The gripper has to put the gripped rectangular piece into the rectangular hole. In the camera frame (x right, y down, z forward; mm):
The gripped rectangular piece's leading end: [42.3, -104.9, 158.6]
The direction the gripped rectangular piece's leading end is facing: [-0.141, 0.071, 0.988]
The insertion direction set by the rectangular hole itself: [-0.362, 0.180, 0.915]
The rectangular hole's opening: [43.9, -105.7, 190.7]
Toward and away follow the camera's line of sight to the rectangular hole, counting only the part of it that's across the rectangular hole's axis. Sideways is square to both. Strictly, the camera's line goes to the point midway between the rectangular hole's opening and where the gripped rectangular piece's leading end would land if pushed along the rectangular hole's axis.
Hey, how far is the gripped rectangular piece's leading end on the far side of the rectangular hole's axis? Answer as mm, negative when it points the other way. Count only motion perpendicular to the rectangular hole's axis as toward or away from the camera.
-13.1

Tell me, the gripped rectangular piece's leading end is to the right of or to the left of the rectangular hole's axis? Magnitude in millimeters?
6.6 mm left

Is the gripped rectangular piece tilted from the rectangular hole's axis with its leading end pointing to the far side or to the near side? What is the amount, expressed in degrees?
13° to the far side

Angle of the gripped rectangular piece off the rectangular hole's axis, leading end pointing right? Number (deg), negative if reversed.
7
